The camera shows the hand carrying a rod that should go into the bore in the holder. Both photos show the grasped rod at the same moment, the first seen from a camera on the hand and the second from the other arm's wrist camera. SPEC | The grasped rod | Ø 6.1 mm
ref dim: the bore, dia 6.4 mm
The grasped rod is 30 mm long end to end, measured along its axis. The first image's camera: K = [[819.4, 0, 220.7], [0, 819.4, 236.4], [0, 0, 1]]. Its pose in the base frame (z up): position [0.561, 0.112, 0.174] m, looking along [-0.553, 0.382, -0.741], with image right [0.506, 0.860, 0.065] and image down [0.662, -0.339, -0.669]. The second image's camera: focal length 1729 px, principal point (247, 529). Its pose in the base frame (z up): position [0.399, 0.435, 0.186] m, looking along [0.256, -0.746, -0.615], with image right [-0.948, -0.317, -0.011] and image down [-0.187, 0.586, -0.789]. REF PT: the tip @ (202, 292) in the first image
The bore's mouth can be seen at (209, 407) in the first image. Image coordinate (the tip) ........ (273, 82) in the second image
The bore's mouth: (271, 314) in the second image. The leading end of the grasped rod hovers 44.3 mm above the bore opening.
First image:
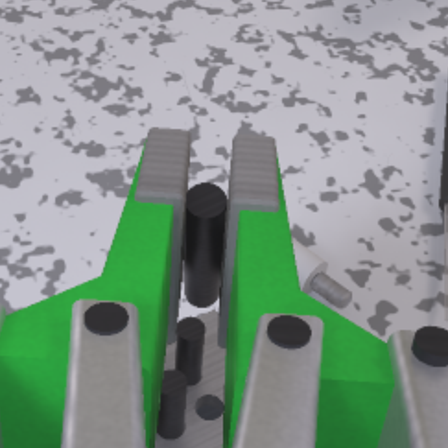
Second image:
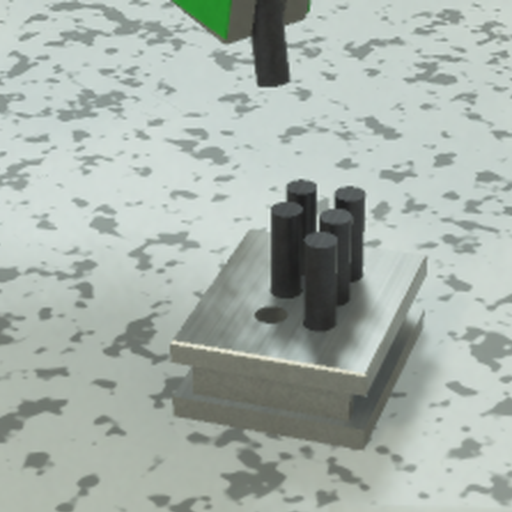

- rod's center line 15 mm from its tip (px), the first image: (203, 250)
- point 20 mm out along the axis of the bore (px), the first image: (214, 355)
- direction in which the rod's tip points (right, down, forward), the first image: [-0.04, 0.51, 0.86]
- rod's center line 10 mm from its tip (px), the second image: (266, 25)
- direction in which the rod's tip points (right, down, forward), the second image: [0.13, 0.87, 0.47]
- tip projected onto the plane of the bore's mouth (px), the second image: (274, 301)
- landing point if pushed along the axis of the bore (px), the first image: (192, 420)

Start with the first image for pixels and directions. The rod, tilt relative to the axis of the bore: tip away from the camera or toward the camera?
away

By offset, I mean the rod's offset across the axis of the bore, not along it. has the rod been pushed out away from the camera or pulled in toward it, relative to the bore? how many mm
pulled in toward the camera, 3.5 mm

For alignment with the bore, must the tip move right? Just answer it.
yes

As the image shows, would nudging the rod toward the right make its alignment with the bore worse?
No
